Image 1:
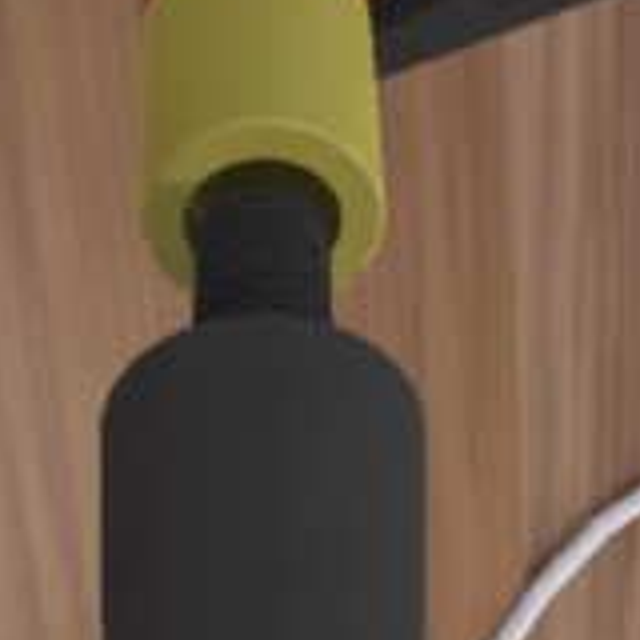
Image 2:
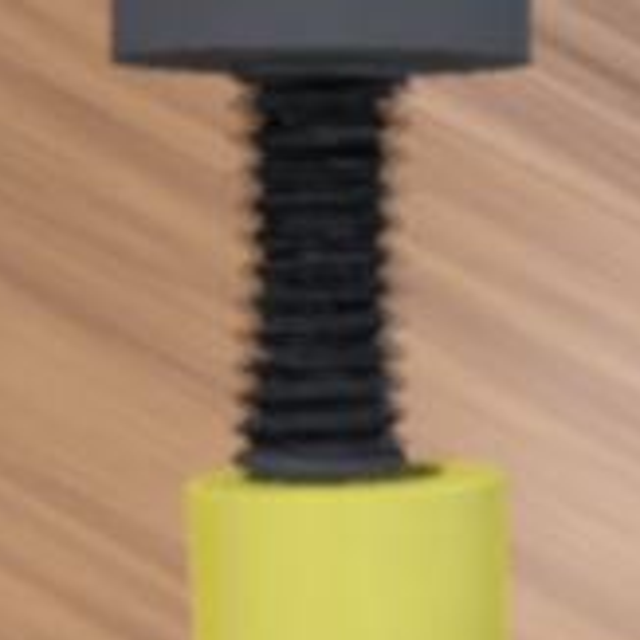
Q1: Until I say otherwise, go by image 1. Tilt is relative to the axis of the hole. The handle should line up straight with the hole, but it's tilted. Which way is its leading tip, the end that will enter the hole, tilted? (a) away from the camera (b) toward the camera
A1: a

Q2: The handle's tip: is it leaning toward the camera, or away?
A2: away

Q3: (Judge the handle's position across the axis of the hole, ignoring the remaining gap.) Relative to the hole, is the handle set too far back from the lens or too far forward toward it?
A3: Too far back from the lens, 1 mm.

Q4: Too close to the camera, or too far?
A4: Too far.
